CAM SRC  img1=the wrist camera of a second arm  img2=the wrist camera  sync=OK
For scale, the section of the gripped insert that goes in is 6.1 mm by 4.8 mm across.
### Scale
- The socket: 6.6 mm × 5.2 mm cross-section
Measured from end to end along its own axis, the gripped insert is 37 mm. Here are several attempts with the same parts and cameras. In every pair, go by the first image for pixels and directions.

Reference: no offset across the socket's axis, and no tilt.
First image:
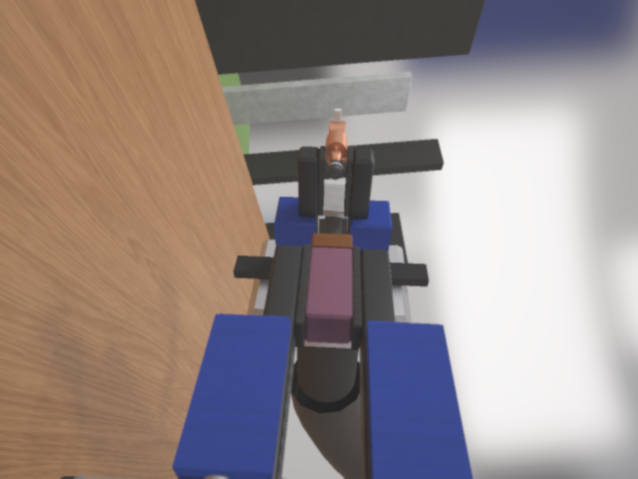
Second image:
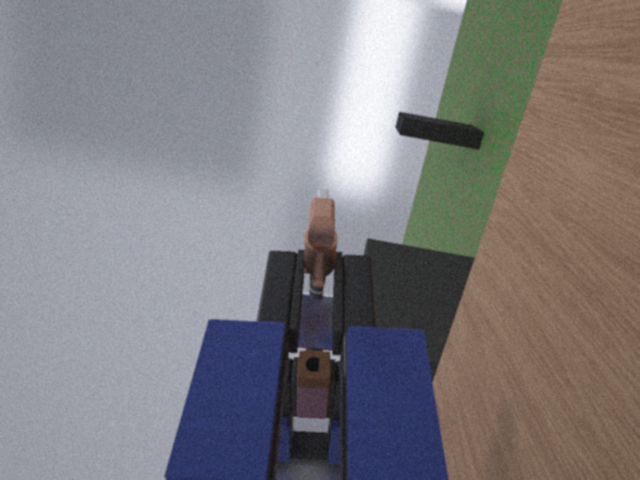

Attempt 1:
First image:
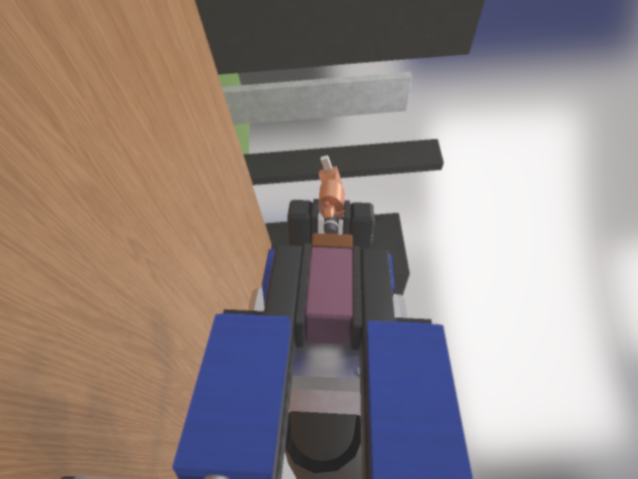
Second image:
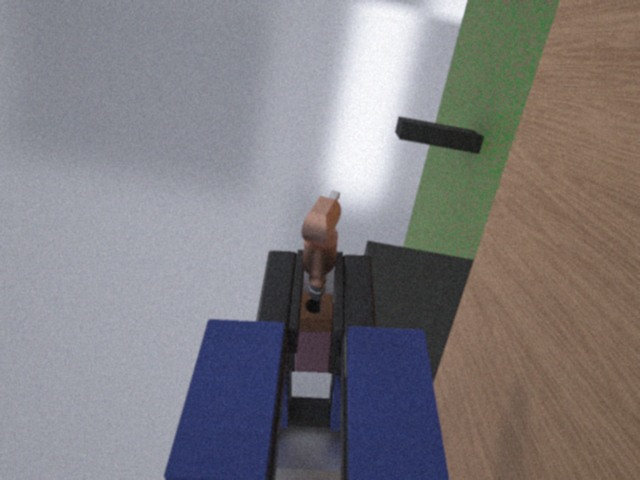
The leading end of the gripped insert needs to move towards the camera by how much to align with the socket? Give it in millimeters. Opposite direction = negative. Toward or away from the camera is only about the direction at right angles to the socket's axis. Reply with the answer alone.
4.5
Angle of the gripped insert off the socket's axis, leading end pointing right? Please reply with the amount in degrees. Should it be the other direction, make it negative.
0
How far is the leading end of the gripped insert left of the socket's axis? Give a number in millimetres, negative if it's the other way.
0.9
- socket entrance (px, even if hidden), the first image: (331,247)
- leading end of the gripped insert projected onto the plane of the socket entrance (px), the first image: (328,256)
